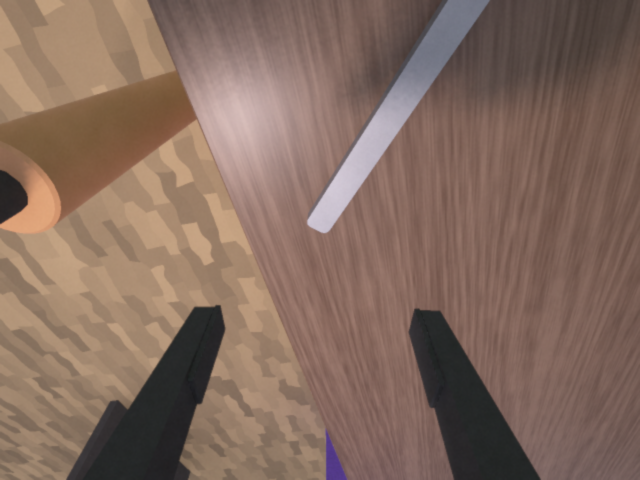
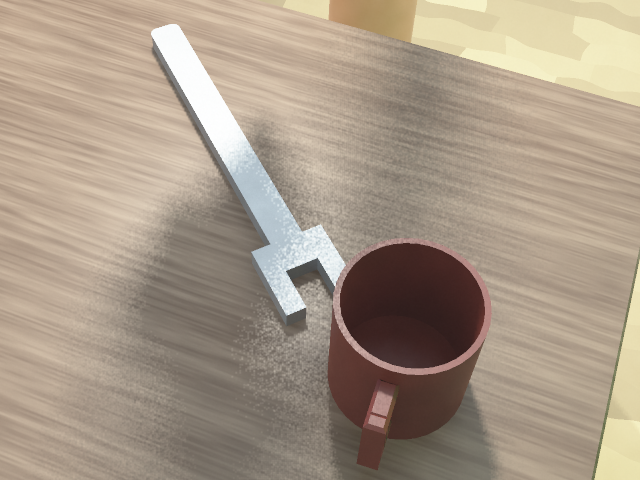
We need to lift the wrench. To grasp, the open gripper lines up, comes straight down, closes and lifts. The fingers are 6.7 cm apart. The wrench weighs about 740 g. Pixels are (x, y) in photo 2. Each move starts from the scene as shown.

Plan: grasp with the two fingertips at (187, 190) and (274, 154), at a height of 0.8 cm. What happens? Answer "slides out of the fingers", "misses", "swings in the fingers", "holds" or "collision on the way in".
holds

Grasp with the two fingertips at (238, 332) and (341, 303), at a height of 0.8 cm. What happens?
A finger hits the wrench on the way in.

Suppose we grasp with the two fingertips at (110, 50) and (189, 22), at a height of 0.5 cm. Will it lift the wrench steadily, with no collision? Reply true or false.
false

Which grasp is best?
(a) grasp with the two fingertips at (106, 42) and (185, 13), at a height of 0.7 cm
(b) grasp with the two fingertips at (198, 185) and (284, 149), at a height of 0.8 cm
(b)

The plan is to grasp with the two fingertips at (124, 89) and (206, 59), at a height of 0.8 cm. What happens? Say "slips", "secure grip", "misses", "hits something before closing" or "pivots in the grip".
pivots in the grip

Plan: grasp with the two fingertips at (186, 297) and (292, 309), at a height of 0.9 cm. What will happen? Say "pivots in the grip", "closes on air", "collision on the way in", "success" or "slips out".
collision on the way in

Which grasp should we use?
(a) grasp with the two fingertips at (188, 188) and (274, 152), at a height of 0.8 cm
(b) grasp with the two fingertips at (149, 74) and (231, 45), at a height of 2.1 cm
(a)
